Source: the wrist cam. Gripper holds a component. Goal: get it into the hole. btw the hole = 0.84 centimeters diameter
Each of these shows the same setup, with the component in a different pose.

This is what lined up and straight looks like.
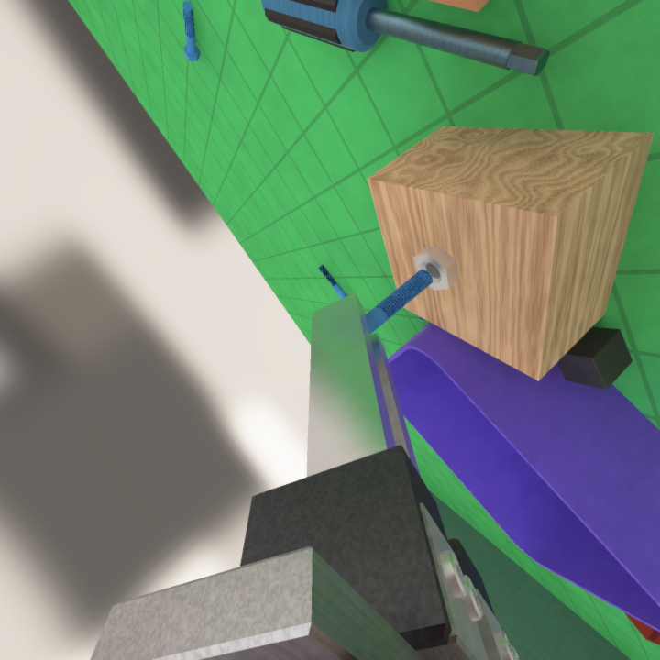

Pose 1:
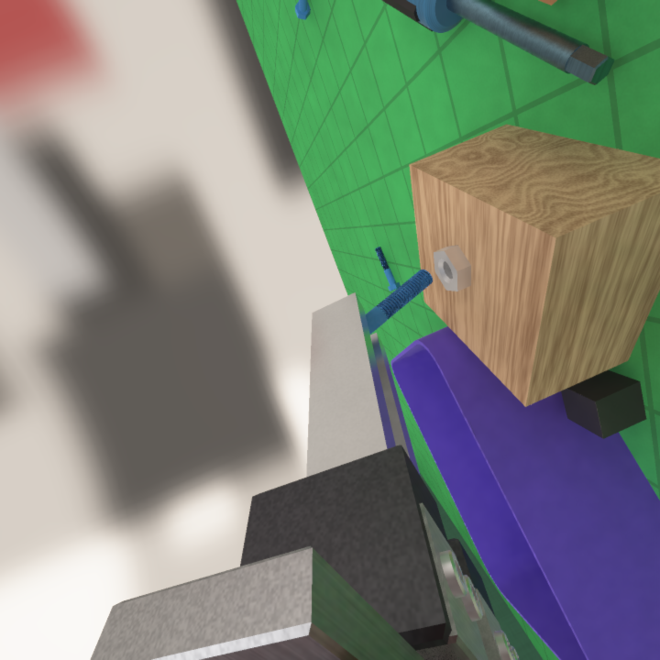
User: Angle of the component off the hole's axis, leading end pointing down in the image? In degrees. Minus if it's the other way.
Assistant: -15
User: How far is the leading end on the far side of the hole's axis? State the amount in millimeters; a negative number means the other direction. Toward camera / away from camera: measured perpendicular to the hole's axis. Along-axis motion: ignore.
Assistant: +1.0
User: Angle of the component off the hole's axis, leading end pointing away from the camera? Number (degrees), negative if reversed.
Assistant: +11
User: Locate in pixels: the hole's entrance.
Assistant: (445,271)
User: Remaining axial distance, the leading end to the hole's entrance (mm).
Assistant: 8.2 mm

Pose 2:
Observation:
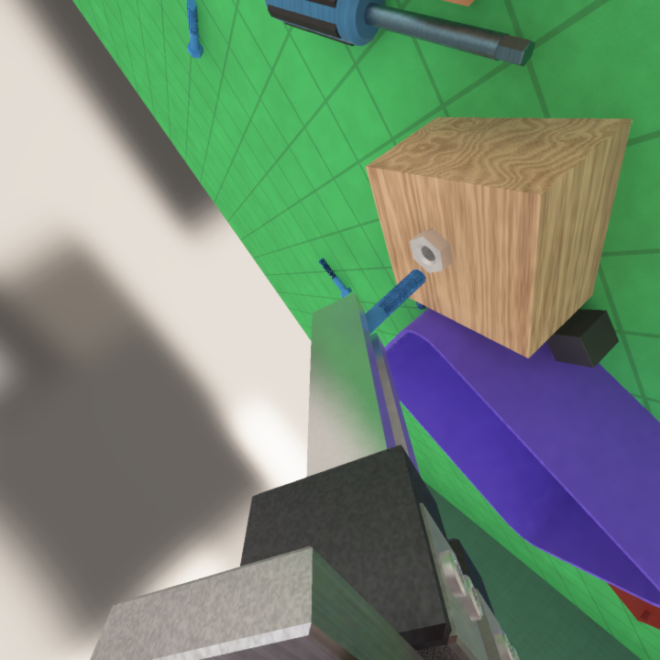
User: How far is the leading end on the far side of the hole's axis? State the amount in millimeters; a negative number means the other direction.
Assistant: -1.0
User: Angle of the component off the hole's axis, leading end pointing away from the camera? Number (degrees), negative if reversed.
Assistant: +7
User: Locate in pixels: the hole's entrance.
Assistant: (425,255)
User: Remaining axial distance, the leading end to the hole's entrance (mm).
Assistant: 10.0 mm
